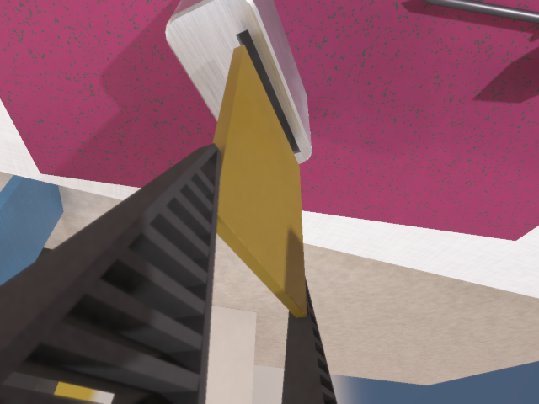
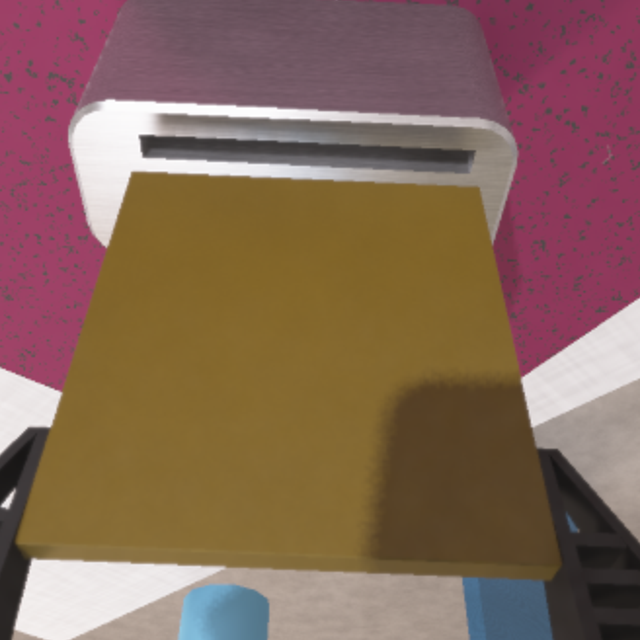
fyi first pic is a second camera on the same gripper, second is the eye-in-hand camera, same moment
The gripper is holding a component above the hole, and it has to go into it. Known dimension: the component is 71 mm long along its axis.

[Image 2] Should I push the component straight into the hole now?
Yes. It's lined up and straight, so guide it straight in.
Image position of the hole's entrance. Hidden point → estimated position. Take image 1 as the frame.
(273, 102)
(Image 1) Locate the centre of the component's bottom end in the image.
(272, 116)
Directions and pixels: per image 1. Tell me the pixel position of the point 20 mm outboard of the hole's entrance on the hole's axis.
(272, 132)
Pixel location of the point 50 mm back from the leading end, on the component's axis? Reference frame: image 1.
(268, 214)
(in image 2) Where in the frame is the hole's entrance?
(307, 154)
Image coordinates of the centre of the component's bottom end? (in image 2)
(305, 187)
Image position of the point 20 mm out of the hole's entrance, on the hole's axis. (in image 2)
(304, 222)
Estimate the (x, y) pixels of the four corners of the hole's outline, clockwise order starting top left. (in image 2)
(138, 134), (476, 150), (470, 173), (141, 158)
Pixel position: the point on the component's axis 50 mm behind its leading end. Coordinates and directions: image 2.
(295, 414)
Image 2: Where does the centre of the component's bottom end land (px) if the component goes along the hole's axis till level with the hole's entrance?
(306, 155)
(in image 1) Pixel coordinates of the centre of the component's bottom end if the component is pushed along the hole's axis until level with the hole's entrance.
(272, 103)
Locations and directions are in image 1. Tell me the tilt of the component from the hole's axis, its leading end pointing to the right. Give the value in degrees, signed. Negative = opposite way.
0.0
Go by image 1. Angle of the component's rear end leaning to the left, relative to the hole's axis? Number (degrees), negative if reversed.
0.0
